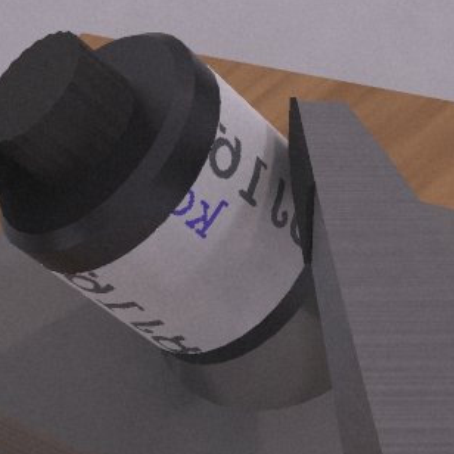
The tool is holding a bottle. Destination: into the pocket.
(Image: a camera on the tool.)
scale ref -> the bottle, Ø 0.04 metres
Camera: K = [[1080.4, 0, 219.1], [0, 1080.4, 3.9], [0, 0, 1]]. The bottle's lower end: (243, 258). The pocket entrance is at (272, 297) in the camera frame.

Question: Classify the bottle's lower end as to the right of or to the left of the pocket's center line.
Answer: Left
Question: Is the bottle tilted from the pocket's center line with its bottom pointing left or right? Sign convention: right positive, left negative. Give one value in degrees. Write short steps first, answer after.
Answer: Bottom at (243, 258)
50 mm back along its center line: (43, 96)
If it were straight, that would be at (154, 48)
The difference has a component of 123.0 px left
At about 6.85 px/mm, that's 123.0 / 6.85 = 18.0 mm
Its top leans asin(18.0 / 50) = 21° that way, so its bottom points right
Answer: 21
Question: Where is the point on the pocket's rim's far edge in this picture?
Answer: (236, 213)
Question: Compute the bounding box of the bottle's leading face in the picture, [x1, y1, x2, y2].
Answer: [163, 169, 330, 358]
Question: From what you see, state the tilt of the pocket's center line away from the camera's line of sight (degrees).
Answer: 38
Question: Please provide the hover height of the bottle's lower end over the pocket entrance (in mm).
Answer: 9.9
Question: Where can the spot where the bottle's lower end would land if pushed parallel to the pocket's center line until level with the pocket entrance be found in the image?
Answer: (258, 292)
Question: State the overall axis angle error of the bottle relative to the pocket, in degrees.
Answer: 22
